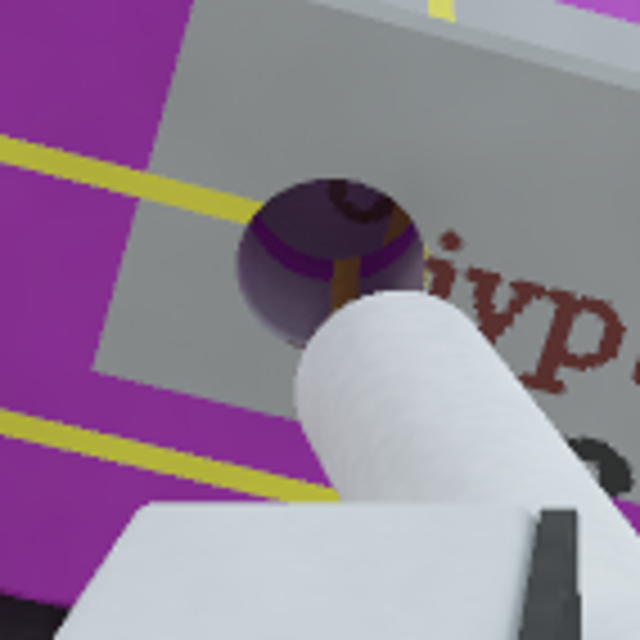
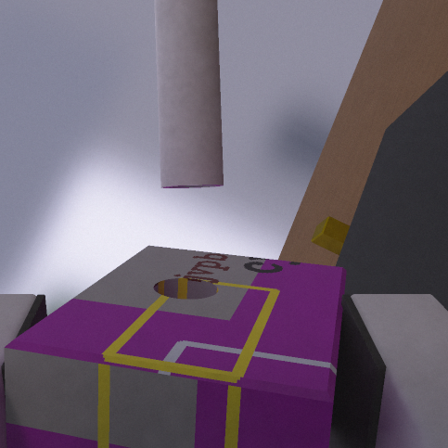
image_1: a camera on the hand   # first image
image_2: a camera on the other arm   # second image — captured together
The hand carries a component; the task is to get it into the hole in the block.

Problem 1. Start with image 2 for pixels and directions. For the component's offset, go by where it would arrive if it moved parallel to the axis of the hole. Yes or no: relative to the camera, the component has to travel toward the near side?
Yes
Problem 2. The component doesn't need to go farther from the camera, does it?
No, it doesn't.
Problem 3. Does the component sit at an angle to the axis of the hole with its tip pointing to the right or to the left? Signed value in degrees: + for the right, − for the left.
4.4
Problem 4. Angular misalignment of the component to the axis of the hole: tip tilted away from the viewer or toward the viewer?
Toward
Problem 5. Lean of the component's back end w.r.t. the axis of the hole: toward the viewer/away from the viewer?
Away
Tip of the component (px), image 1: (394, 385)
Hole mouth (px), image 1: (331, 266)
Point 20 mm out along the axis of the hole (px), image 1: (318, 474)
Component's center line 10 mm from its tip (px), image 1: (454, 478)
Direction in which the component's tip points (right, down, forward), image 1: [-0.31, -0.24, 0.92]
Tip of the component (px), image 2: (192, 186)
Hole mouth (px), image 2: (186, 288)
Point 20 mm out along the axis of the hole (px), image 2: (193, 115)
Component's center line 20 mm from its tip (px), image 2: (186, 15)
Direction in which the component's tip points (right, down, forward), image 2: [0.03, 1.00, 0.02]
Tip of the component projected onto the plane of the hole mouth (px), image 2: (188, 281)
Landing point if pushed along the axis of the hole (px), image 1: (394, 272)
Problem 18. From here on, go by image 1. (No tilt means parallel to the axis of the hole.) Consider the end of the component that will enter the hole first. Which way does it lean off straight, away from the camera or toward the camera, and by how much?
Away from the camera, 4.8°
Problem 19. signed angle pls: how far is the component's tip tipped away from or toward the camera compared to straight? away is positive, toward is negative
+4.8°
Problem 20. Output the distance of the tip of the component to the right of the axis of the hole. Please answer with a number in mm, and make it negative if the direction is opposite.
3
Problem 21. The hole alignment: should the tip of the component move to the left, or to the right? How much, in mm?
Left, 3 mm
